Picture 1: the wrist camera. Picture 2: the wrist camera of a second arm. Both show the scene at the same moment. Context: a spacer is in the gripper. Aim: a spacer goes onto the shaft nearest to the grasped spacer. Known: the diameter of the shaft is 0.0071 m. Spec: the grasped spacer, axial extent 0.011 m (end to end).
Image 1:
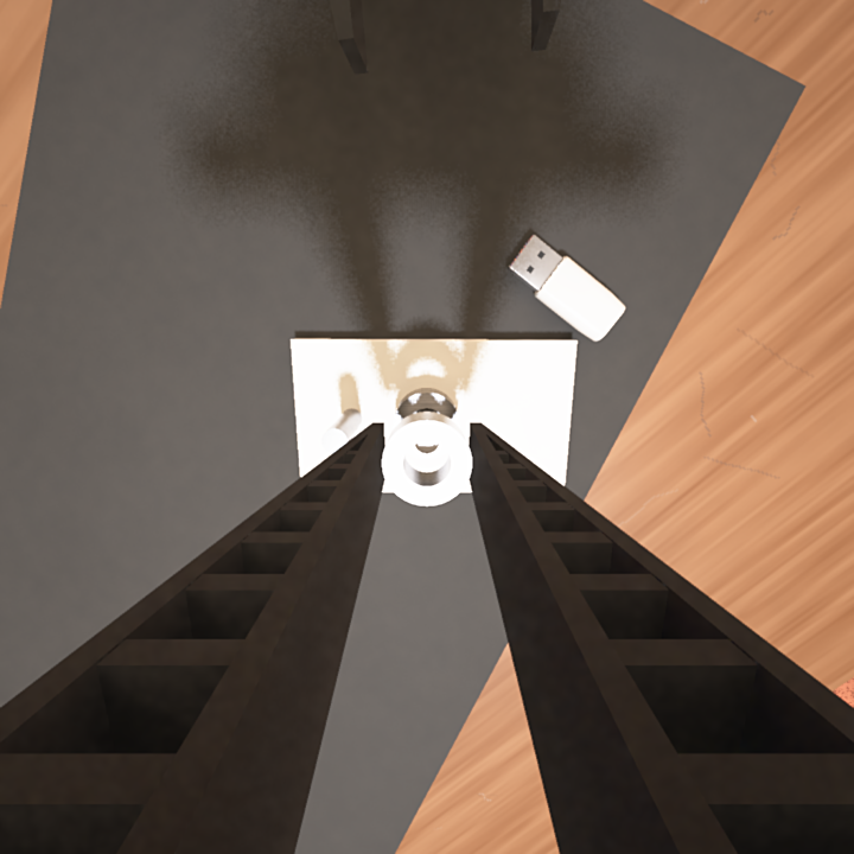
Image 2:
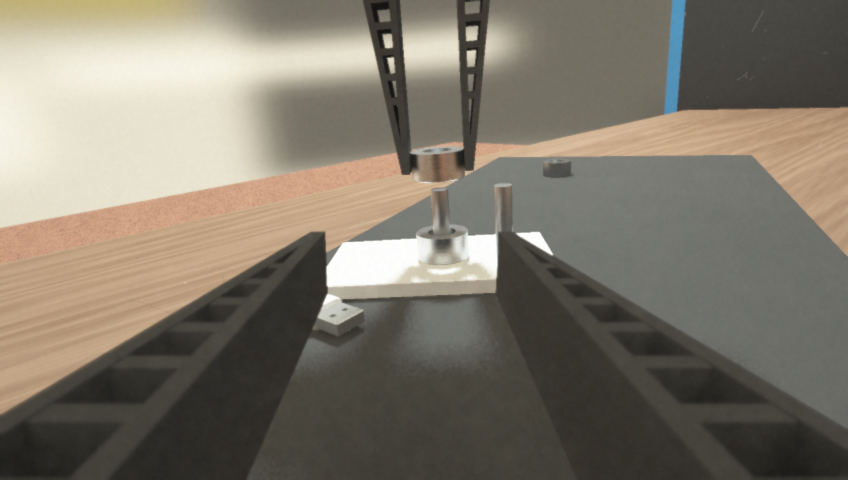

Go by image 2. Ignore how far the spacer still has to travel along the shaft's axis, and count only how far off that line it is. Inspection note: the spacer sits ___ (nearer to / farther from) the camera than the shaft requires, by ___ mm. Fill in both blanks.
Farther from, 1.3 mm
